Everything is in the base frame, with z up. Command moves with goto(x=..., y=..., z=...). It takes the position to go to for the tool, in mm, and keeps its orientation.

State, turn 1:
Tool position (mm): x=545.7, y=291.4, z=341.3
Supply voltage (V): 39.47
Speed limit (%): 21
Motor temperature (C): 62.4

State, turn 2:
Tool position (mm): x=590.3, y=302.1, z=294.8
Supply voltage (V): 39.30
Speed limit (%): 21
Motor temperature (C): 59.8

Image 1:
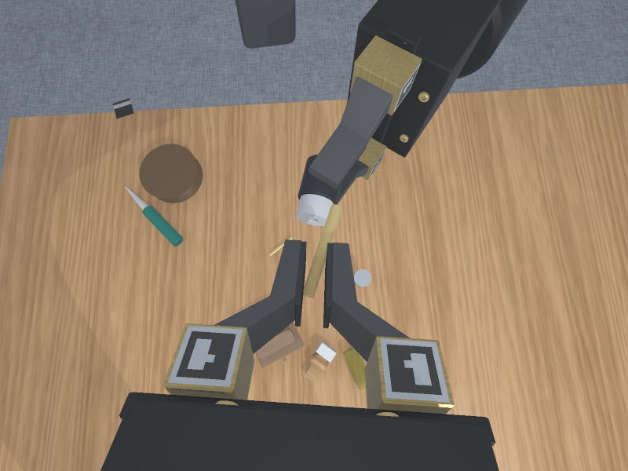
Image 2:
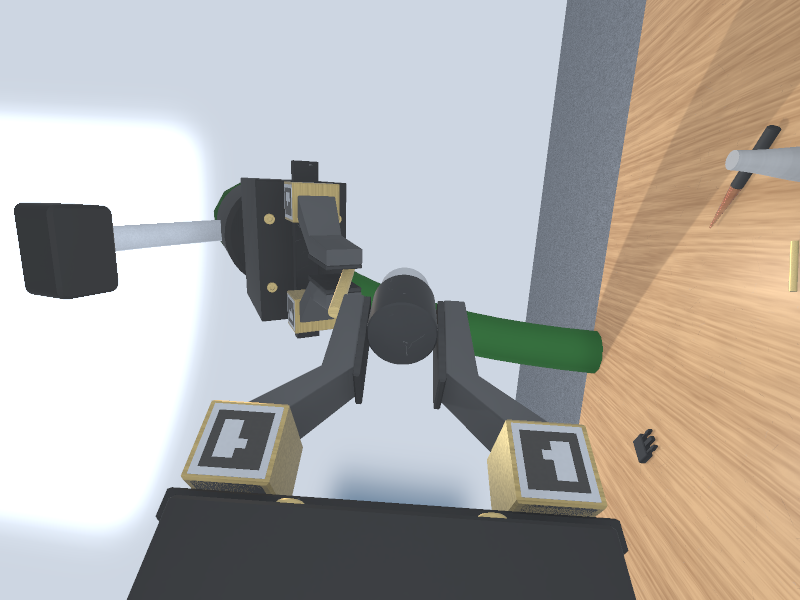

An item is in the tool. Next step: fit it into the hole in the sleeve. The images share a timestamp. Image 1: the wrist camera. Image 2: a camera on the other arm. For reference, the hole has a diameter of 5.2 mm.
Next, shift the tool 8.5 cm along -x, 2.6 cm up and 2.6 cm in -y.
goto(x=505.3, y=276.1, z=320.8)
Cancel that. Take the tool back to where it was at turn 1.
goto(x=545.7, y=291.4, z=341.3)
